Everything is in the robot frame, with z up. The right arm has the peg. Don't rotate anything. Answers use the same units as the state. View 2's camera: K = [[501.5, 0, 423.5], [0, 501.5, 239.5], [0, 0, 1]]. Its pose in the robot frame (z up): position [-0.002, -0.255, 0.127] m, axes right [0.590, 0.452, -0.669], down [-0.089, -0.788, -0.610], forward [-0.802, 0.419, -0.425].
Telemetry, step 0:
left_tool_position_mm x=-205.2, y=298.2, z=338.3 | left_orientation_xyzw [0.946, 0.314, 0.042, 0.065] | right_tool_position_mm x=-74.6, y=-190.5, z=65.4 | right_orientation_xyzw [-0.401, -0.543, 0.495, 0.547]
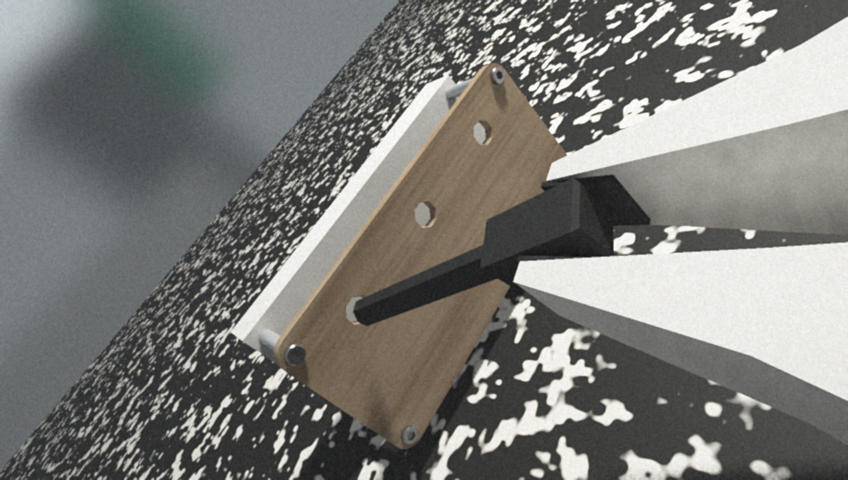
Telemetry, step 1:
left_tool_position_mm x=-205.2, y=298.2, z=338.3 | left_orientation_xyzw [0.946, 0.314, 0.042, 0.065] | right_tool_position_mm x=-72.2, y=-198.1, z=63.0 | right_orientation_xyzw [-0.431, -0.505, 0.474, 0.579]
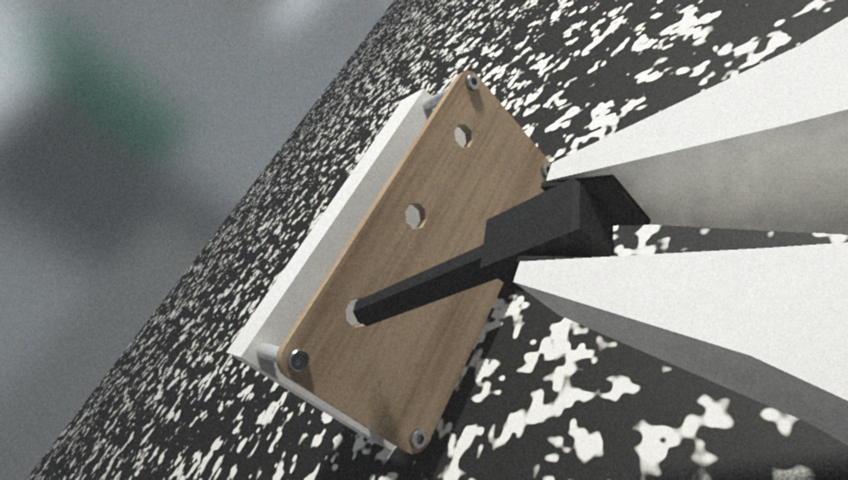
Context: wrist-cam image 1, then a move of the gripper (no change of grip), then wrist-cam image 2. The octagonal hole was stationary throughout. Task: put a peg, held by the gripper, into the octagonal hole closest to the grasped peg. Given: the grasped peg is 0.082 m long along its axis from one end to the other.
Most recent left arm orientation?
[0.946, 0.314, 0.042, 0.065]
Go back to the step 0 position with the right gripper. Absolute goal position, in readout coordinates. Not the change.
x=-74.6, y=-190.5, z=65.4
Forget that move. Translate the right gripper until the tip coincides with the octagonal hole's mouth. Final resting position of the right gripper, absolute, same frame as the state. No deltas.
x=-79.1, y=-197.7, z=61.7
